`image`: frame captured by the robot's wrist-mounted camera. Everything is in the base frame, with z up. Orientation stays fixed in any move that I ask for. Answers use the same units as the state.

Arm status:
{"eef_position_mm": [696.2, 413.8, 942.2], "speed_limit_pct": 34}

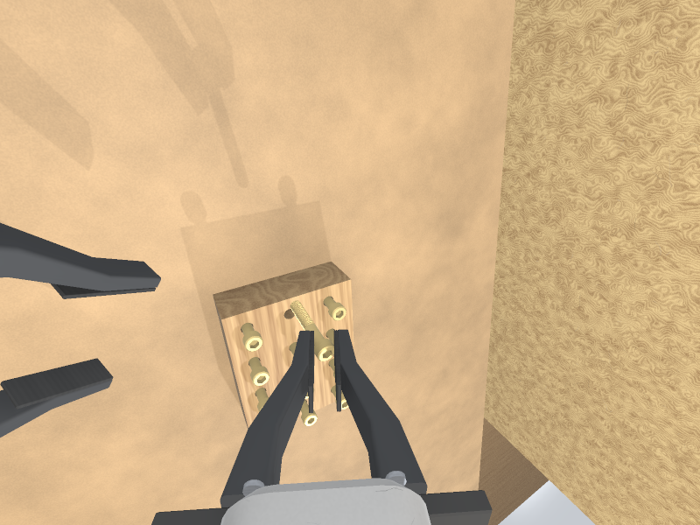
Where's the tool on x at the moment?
696.2 mm
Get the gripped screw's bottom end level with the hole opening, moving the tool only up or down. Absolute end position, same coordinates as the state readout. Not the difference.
[696.2, 413.8, 932.2]
